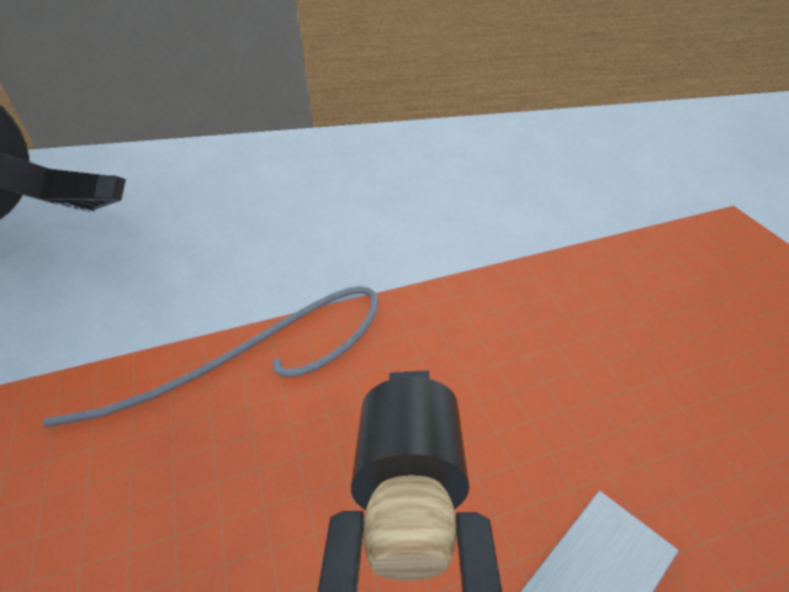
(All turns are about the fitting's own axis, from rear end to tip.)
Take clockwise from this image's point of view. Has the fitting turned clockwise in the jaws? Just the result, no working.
No

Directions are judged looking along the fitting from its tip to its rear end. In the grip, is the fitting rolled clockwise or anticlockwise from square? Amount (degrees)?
Clockwise, 4.1°

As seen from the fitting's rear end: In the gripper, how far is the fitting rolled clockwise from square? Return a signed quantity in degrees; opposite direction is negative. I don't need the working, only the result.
-4.1

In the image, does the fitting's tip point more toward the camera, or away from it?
Away
